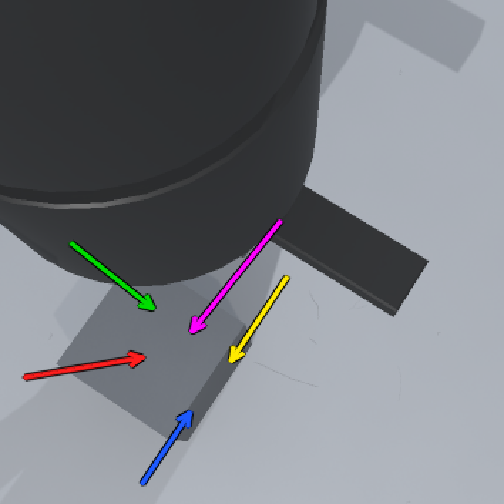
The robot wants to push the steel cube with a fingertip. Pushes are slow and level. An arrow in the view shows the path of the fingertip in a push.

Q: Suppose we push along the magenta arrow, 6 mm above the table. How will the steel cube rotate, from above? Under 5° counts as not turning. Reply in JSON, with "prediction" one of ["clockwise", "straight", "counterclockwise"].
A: {"prediction": "straight"}
